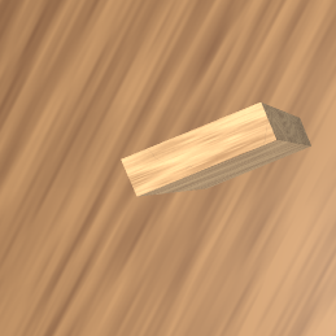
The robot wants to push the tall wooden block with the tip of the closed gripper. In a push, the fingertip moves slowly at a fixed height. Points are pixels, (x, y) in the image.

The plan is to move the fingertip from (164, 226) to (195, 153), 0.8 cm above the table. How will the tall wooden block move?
It slides, and turns clockwise by about 10° (seen from above).
